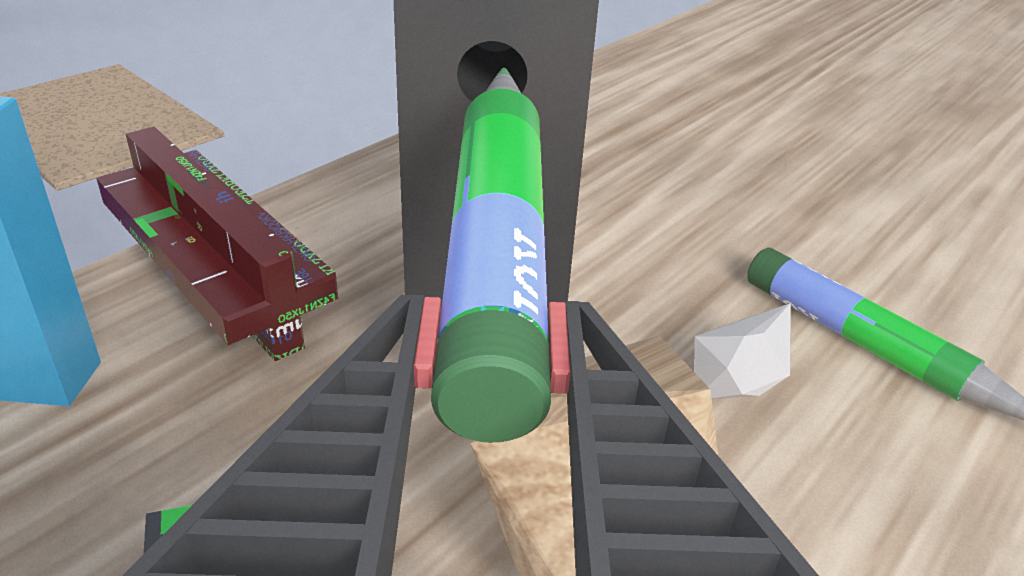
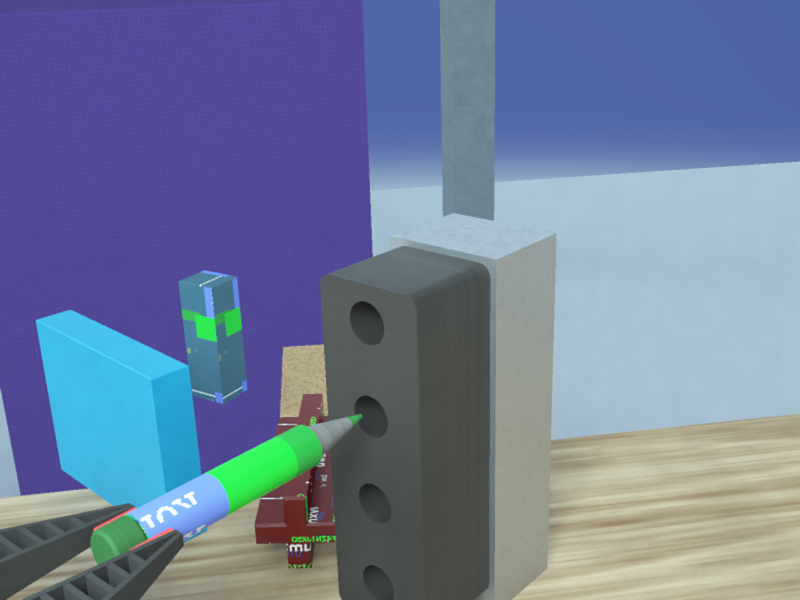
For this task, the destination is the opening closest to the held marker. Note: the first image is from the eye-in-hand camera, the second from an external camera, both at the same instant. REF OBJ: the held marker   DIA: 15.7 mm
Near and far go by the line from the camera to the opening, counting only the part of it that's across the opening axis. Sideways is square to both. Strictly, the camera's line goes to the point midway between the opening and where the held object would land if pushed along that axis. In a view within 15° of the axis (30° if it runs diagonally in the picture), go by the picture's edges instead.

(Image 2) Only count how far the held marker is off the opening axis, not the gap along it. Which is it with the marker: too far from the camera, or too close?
Too close to the camera, 5 mm.
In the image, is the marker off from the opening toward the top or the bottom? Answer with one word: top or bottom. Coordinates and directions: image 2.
top
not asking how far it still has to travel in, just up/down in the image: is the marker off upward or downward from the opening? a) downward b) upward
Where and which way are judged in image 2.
b
